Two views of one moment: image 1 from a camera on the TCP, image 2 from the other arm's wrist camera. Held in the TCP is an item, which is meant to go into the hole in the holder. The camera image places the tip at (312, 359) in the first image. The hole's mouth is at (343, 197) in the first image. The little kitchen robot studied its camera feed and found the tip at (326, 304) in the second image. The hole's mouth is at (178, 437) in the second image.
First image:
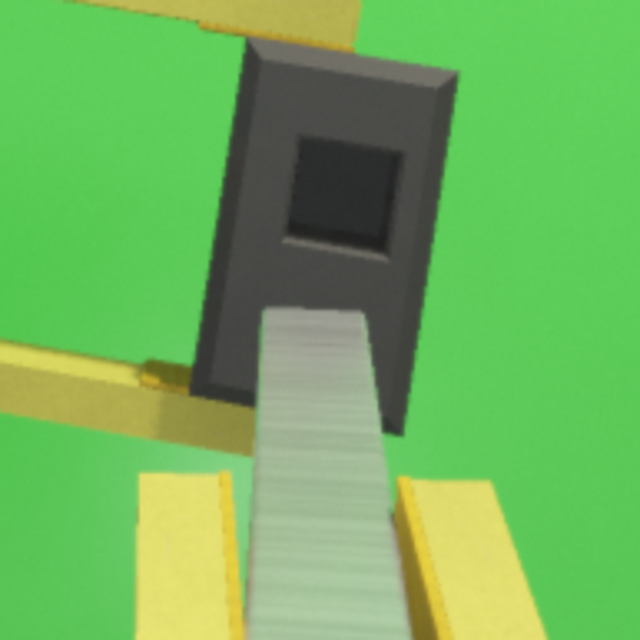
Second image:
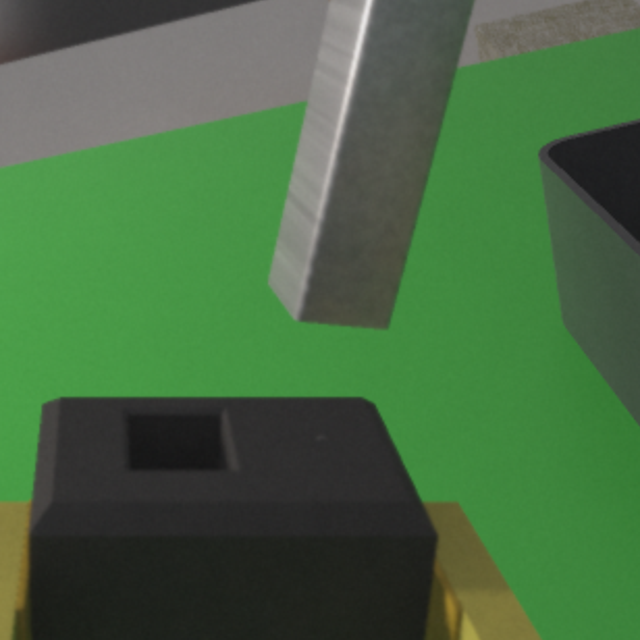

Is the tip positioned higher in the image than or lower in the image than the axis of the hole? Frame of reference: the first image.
lower
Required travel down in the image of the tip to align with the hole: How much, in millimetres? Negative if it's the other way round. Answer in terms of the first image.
-14
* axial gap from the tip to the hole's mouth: 16 mm
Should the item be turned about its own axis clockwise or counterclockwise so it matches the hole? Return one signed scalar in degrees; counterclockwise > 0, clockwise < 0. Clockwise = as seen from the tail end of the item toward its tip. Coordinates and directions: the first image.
-7
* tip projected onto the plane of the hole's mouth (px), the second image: (315, 441)
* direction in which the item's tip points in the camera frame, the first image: [0.10, -0.10, 0.99]
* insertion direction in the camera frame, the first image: [0.13, 0.06, 0.99]
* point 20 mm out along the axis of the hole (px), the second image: (182, 269)
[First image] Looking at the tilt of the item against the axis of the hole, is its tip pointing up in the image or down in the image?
up
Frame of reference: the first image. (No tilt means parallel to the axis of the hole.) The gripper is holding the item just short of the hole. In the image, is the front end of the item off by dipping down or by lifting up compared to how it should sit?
up
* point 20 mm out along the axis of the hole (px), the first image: (345, 213)
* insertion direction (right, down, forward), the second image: [0.00, 0.95, 0.32]
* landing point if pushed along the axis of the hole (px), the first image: (313, 332)
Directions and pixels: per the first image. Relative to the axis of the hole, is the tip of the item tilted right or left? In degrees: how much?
1° left
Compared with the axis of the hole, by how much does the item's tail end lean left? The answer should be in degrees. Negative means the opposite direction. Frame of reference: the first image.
-1
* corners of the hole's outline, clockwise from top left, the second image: (127, 410), (221, 410), (233, 467), (129, 467)
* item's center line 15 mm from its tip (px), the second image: (359, 165)
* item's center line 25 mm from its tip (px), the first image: (316, 465)
